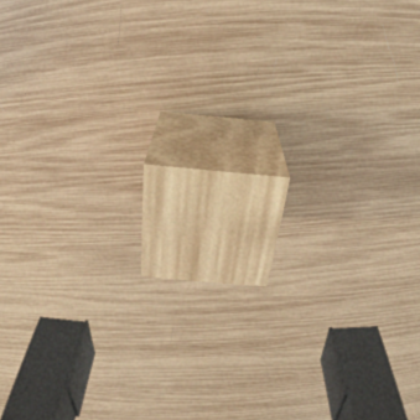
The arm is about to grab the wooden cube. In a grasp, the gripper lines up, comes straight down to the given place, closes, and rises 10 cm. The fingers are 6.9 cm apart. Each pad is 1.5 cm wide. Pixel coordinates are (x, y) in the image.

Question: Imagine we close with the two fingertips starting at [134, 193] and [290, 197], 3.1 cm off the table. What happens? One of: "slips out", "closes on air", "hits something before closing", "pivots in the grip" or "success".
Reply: success
